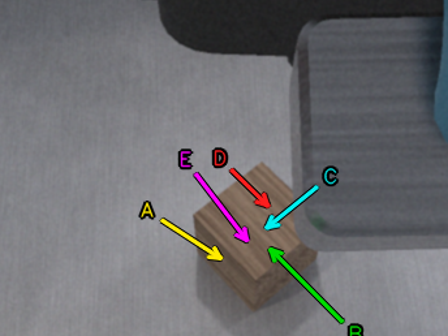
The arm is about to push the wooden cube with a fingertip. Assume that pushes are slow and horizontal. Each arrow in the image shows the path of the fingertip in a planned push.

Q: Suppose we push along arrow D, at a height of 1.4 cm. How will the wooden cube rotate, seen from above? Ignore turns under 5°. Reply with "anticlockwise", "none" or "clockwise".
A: clockwise
